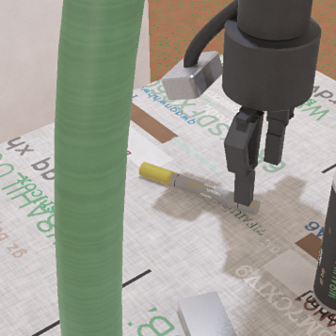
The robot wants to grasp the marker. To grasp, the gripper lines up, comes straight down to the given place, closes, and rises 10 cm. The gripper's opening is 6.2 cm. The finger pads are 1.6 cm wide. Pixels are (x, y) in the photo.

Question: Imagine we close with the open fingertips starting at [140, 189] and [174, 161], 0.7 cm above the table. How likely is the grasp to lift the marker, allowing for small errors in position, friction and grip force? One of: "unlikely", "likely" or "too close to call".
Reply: likely
